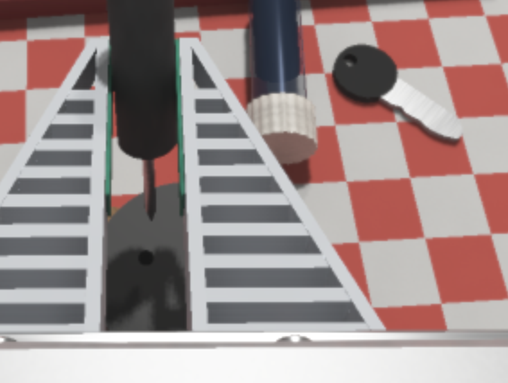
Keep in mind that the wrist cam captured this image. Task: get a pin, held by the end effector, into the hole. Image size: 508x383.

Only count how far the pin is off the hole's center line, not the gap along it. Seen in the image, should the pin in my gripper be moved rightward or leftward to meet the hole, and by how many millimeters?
Leftward, 1.0 mm

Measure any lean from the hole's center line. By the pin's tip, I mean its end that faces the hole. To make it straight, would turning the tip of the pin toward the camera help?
No

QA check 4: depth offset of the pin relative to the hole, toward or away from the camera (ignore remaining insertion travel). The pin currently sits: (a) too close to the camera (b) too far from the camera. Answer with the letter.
b

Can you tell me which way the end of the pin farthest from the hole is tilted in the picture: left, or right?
Left

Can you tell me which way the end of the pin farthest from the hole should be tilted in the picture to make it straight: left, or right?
Right
